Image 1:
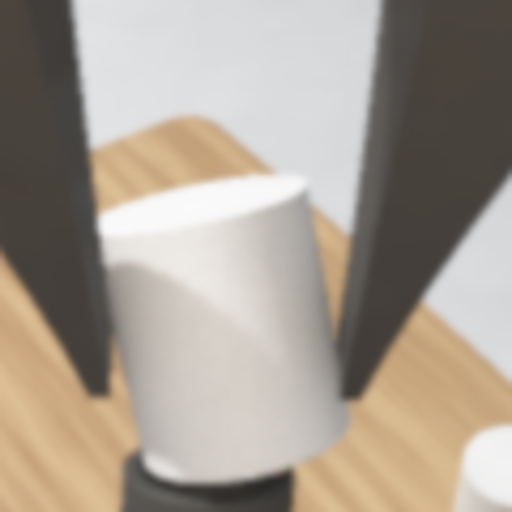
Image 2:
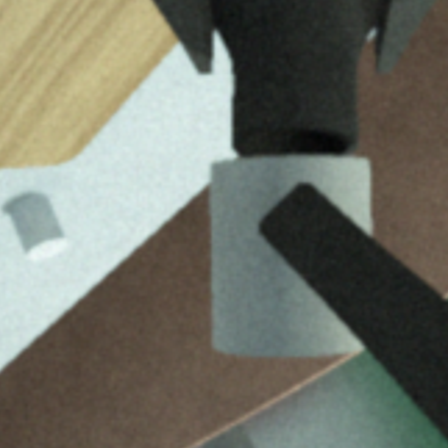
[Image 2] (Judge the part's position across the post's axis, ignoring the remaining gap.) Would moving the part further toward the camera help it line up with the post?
No
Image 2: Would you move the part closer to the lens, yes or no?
No
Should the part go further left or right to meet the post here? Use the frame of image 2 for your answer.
right
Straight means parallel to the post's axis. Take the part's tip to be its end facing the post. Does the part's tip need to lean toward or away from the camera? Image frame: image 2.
It needs to lean away from the camera.
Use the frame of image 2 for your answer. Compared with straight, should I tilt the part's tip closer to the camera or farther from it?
Farther from the camera.
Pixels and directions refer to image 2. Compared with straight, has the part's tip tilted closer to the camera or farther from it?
Closer to the camera.
